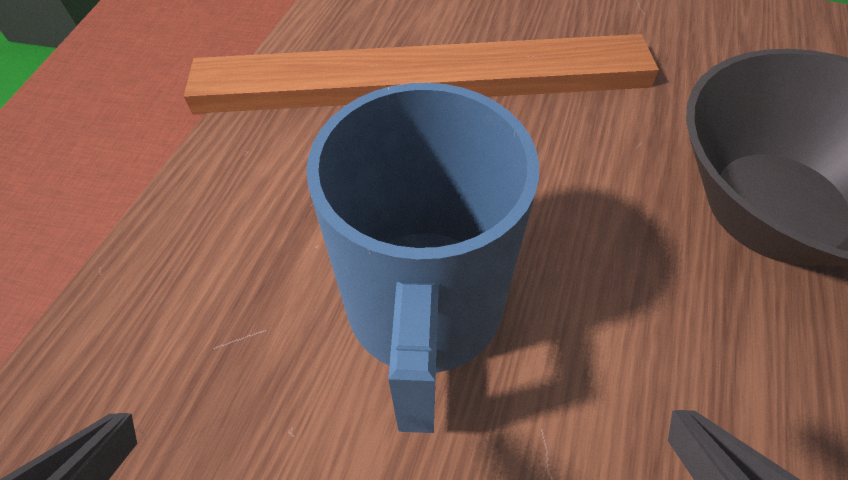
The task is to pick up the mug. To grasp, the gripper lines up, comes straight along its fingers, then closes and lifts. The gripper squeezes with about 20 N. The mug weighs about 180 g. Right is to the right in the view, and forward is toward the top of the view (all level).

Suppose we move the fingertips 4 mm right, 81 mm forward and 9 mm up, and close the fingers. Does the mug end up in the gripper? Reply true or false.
false
